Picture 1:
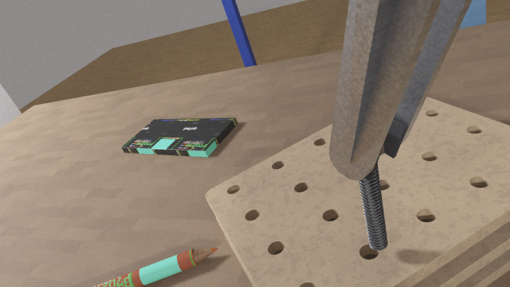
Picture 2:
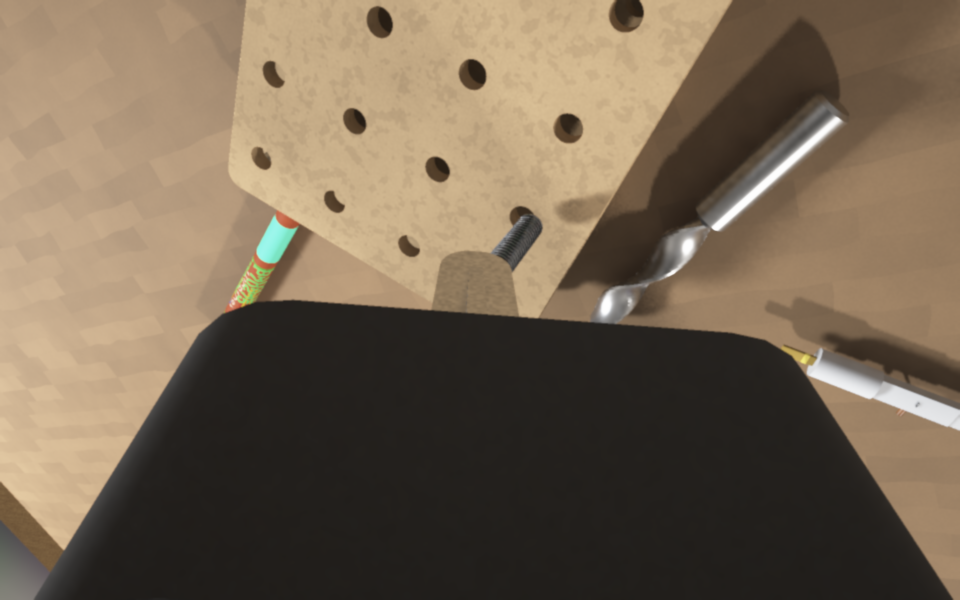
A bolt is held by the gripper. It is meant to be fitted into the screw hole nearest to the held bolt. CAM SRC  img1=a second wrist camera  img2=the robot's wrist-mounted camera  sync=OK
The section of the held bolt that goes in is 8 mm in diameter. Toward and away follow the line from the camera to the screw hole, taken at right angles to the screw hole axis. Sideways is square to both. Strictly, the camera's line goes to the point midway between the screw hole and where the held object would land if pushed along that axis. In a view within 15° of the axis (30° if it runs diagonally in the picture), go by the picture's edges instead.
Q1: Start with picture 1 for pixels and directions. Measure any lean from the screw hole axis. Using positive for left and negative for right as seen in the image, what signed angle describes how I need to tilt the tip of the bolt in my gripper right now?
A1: -3°

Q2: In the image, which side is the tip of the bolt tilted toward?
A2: Left

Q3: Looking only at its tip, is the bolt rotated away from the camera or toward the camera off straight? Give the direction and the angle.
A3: Toward the camera, 2°

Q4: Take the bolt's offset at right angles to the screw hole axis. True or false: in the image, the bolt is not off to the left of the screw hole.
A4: True

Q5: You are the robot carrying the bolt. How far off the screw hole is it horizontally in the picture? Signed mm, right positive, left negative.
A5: +4.6 mm

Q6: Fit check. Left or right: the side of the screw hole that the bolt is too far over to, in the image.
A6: Right

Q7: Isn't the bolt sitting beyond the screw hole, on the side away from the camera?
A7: No

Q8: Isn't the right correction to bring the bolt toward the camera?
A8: No
